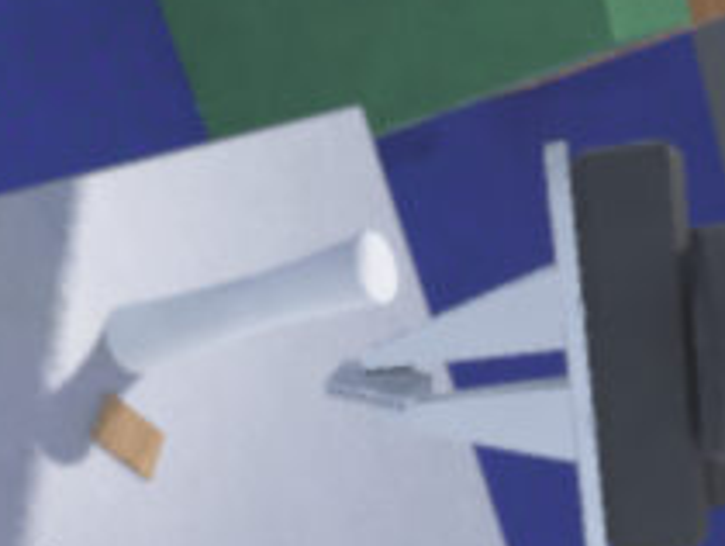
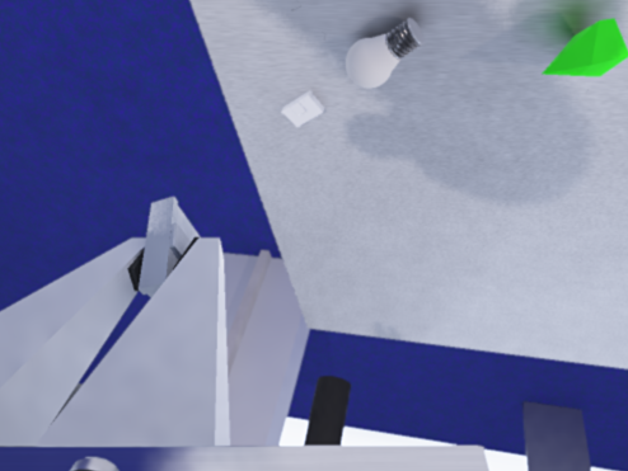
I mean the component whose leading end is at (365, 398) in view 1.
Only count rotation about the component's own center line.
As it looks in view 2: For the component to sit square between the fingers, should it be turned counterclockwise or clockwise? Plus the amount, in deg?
14° clockwise
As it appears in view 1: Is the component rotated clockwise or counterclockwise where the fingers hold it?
Clockwise
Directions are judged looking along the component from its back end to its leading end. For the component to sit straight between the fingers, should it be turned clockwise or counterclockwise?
Clockwise
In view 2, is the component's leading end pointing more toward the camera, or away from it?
Away
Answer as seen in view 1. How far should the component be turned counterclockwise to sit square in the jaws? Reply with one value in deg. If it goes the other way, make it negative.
+14
